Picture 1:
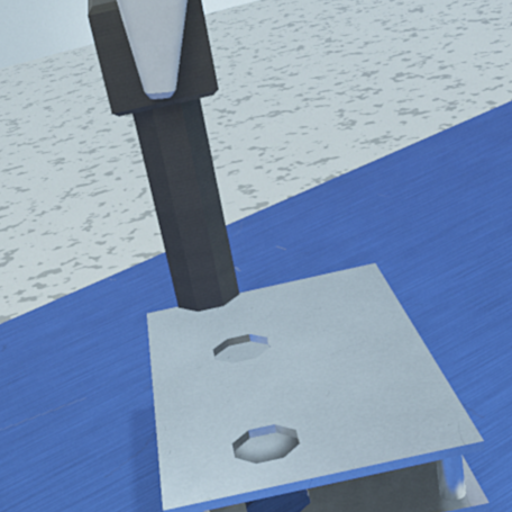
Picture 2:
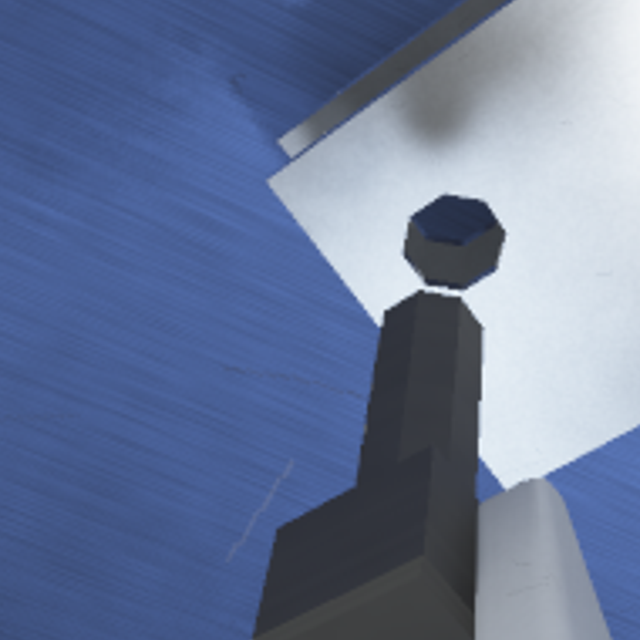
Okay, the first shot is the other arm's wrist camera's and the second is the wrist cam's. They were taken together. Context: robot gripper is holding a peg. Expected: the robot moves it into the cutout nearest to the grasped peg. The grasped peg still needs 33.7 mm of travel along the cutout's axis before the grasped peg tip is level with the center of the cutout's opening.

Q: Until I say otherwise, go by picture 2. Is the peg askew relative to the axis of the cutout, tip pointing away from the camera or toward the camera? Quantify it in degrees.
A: Toward, 1°
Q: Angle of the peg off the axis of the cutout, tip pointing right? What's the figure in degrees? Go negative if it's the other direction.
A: 2
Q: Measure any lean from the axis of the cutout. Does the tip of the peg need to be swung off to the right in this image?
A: No.
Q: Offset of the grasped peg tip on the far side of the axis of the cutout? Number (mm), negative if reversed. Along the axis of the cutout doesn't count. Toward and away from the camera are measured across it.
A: -4.2
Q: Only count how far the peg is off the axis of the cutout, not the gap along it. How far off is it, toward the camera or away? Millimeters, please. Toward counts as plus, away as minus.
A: +4.2 mm
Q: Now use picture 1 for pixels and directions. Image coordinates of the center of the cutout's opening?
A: (265, 443)
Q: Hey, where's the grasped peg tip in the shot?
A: (207, 295)
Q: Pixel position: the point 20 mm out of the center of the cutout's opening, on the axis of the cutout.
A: (247, 355)
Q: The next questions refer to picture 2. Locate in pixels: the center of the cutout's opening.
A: (453, 243)
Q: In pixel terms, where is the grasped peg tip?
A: (430, 338)
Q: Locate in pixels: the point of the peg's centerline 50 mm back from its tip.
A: (398, 634)
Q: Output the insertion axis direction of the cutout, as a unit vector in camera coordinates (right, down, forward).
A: [0.10, -0.66, 0.75]
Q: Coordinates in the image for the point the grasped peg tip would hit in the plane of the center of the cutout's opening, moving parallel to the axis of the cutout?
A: (434, 214)
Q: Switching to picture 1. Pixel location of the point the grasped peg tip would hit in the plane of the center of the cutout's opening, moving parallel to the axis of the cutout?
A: (241, 448)
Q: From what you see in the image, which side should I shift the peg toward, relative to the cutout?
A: The right
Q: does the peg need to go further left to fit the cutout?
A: no
